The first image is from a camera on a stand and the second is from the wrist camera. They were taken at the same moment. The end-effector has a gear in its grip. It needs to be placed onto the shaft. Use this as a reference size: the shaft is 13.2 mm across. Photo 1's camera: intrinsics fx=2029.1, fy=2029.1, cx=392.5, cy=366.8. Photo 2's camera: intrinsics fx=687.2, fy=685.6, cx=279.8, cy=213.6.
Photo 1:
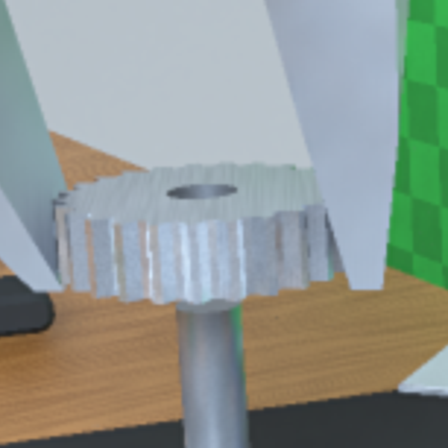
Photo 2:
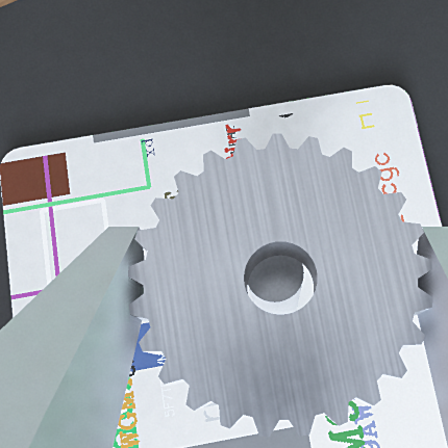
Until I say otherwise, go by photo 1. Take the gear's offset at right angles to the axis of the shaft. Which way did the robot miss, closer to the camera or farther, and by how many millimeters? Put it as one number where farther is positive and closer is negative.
-4.8 mm
